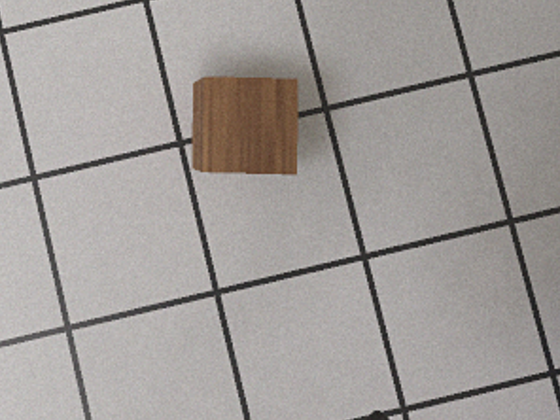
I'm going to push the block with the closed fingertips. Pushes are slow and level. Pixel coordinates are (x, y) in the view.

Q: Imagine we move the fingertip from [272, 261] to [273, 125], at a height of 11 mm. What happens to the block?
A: It slides, and turns counterclockwise by about 55° (seen from above).
